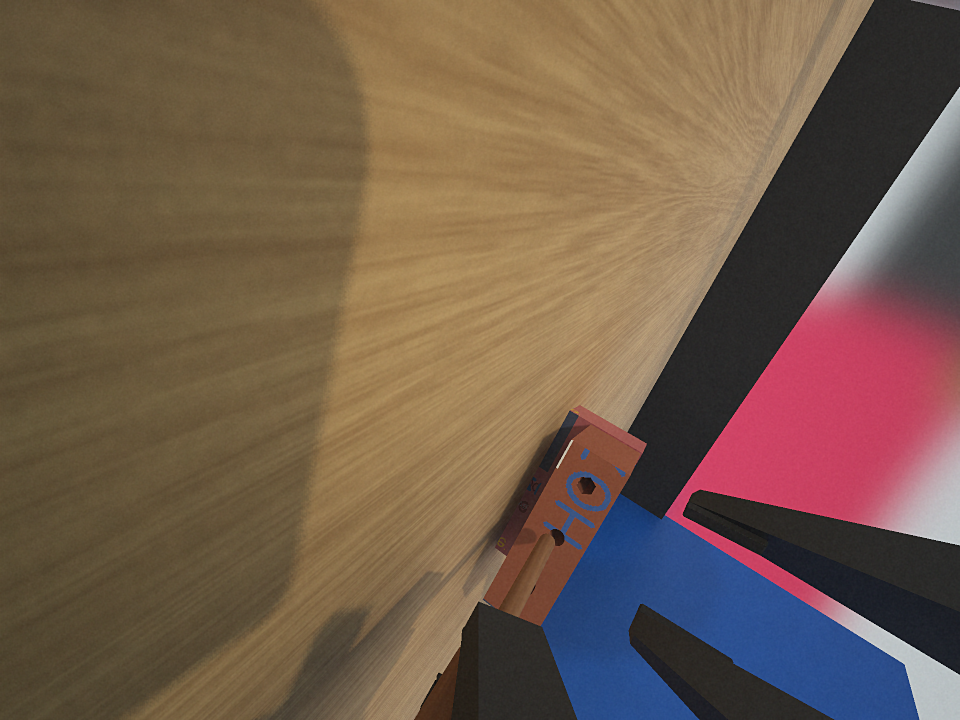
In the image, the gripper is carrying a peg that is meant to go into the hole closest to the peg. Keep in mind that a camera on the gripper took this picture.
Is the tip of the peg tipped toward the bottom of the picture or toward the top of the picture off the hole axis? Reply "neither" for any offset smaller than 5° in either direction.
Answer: Up
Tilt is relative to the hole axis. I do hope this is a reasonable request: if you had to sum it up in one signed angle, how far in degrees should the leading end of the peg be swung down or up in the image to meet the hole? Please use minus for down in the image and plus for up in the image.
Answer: -6°
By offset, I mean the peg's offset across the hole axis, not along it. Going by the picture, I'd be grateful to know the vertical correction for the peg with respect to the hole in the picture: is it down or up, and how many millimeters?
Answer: Down, 1 mm
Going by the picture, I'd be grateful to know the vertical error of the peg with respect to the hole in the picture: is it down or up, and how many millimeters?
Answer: Up, 1 mm
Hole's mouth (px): [556, 537]
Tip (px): [547, 541]
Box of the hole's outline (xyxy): [548, 529, 564, 546]
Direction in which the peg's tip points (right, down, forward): [0.38, -0.13, 0.91]
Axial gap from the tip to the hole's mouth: 5 mm
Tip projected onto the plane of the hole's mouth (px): [552, 534]
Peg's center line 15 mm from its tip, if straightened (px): [529, 565]
